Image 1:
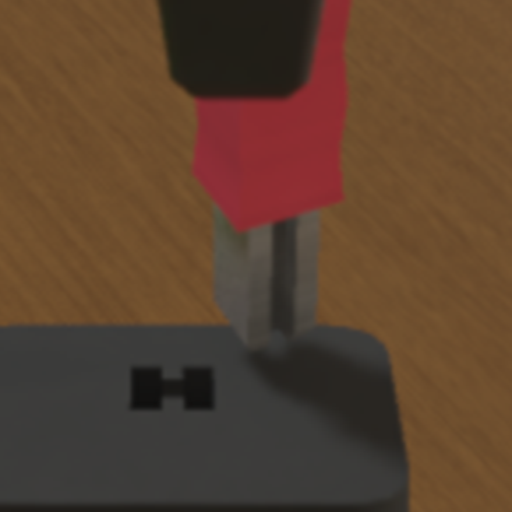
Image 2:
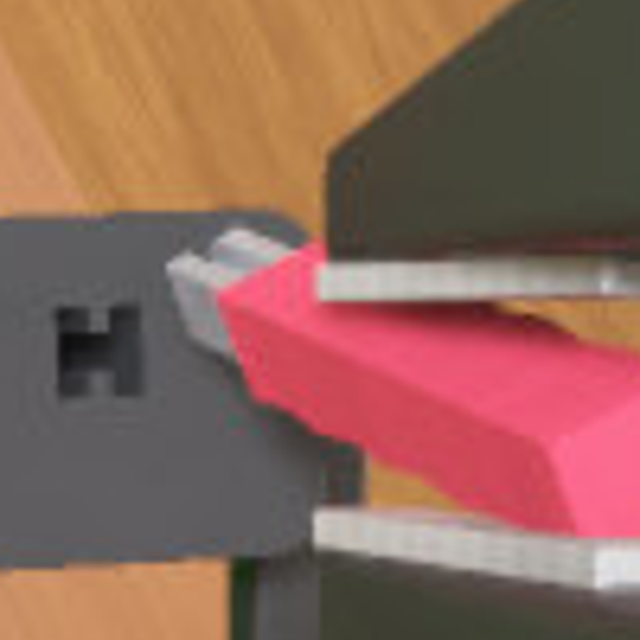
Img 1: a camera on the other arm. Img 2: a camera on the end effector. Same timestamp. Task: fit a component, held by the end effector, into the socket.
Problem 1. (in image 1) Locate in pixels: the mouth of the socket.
(172, 388)
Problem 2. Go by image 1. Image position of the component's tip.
(264, 325)
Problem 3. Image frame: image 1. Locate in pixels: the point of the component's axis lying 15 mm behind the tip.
(268, 133)
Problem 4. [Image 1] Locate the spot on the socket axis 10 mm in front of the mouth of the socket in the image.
(172, 243)
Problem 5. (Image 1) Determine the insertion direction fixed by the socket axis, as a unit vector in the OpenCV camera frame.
[0.00, 0.95, 0.31]
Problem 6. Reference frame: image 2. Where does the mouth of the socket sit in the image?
(99, 351)
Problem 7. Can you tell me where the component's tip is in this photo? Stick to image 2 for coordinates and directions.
(207, 279)
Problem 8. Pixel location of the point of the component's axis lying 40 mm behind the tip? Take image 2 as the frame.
(580, 447)
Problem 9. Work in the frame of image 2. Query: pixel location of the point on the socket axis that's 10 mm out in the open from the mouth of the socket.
(170, 352)
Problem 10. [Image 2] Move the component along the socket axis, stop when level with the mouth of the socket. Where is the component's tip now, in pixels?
(192, 280)
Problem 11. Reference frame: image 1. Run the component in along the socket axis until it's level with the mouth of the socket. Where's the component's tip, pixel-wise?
(263, 356)
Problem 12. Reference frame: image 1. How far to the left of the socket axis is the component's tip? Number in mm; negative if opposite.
-5.7
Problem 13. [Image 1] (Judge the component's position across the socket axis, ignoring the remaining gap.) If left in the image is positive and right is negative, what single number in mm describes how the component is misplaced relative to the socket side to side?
-5.7 mm
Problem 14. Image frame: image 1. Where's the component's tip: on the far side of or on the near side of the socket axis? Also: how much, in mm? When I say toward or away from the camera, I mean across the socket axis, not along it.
far side, 4.0 mm
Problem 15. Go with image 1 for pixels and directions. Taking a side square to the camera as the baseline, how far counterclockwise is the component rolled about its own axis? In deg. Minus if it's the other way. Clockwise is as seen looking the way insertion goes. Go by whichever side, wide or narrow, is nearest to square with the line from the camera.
+28
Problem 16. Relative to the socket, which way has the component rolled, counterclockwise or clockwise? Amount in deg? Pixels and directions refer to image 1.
counterclockwise, 25°
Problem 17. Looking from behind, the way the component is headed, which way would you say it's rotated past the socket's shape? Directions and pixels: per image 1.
Counterclockwise.
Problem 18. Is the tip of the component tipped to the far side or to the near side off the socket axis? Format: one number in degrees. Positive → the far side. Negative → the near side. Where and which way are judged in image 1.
+12
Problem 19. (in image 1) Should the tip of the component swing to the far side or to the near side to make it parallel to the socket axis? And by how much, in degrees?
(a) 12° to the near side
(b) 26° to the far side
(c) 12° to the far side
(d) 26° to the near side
a
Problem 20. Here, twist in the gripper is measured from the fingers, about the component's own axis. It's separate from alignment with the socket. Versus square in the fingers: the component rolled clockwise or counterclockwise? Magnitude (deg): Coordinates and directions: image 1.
counterclockwise, 28°
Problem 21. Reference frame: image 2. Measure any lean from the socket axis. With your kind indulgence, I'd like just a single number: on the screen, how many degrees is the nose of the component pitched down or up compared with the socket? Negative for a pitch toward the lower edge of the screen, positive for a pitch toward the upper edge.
+12°
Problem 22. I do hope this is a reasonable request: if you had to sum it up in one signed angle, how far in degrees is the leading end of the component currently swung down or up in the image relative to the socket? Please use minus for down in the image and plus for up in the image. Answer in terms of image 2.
+12°
